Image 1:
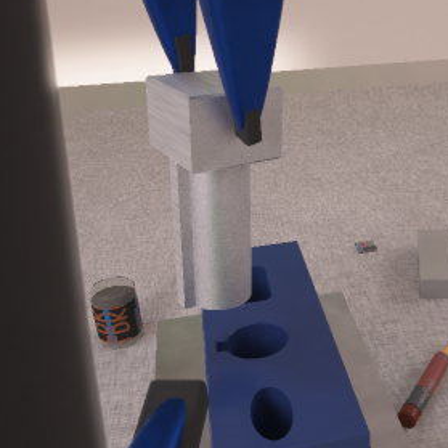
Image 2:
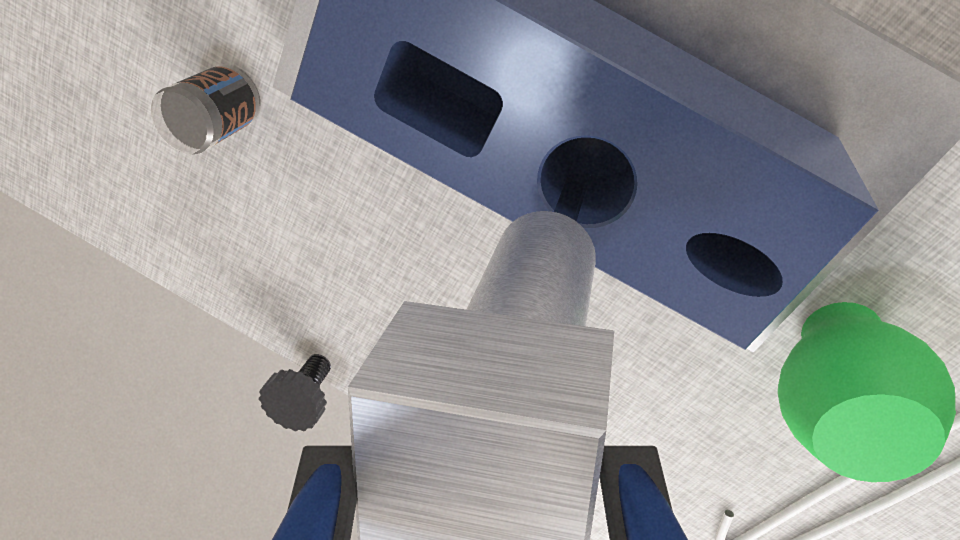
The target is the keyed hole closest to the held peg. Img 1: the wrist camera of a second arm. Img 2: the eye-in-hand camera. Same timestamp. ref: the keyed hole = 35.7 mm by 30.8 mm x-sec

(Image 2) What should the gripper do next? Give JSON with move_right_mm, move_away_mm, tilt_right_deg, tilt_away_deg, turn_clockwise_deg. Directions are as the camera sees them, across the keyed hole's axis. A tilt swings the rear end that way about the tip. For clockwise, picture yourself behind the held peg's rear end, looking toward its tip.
{"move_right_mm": 4.5, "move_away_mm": -14.5, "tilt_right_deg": -1, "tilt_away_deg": 5, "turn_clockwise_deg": 24}
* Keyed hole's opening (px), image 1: x=257, y=339
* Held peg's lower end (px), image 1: x=220, y=293
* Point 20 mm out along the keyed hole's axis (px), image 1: x=253, y=305
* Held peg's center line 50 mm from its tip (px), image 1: x=217, y=198
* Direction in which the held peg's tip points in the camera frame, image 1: [-0.06, 0.92, 0.39]
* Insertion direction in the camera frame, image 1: [0.03, 0.91, 0.41]
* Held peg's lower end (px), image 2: x=545, y=257
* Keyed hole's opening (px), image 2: x=586, y=183
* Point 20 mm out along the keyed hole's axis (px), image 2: x=578, y=209
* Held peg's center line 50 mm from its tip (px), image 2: x=519, y=343
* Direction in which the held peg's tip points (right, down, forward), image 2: [0.21, -0.43, 0.88]
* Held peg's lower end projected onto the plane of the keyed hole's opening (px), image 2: x=560, y=216
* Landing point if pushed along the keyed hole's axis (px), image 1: x=226, y=342
